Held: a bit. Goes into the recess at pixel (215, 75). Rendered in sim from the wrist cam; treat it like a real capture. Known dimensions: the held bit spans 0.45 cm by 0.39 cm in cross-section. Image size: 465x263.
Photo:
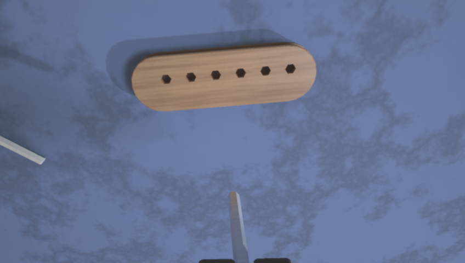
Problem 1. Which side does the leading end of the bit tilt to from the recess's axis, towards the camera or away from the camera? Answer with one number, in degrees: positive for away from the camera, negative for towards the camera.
2.0
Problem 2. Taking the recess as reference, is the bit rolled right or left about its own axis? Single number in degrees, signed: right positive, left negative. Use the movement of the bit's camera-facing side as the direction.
-0.1
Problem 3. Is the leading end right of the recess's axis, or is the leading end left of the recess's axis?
right
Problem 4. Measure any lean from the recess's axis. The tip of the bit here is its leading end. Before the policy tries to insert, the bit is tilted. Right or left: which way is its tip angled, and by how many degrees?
Left, 2.4 degrees
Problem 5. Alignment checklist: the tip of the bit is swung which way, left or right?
left
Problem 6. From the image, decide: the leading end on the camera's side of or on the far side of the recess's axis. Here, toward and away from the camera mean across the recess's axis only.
far side
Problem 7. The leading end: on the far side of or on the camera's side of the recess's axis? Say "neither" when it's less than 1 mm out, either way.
far side
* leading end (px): [233, 195]
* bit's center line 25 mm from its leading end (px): [239, 249]
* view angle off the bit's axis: 40.3°
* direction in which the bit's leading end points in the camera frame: [-0.08, -0.46, 0.89]
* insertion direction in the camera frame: [-0.03, -0.49, 0.87]
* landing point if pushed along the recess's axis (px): [230, 141]
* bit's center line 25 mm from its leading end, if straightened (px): [236, 251]
